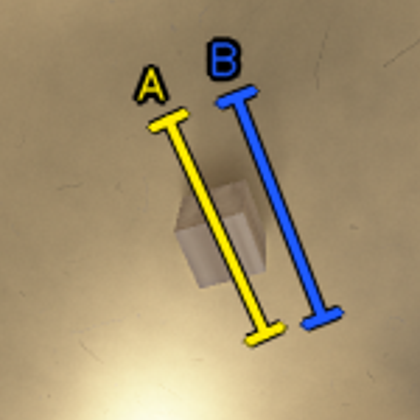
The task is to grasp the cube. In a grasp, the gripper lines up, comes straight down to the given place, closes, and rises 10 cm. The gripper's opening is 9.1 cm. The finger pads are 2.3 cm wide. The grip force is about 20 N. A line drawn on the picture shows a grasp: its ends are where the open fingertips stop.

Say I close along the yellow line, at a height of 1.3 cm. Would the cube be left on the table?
No.
